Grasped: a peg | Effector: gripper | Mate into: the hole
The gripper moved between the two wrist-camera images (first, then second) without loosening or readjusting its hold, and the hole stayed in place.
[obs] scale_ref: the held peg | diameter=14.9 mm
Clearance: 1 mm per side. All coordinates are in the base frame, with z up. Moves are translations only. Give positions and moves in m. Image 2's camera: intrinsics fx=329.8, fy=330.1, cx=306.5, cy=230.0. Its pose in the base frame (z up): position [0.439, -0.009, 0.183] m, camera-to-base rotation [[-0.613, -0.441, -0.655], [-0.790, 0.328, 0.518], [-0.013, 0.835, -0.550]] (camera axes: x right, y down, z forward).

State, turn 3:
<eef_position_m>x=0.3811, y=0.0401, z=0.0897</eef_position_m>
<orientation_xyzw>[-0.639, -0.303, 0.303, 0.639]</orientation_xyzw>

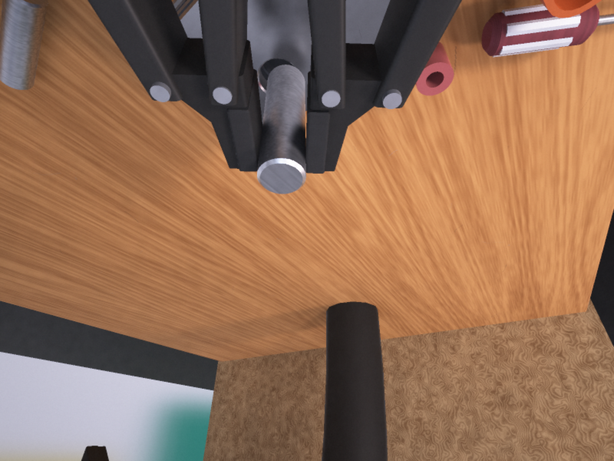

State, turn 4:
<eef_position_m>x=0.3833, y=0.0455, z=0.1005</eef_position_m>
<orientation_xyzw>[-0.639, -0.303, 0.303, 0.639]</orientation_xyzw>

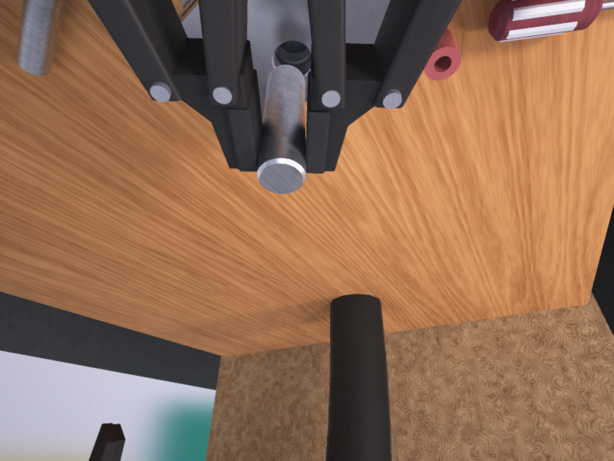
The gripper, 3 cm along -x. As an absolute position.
x=0.3533, y=0.0455, z=0.1005
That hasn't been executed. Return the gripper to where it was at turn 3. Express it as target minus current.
x=-0.0022, y=-0.0054, z=-0.0108
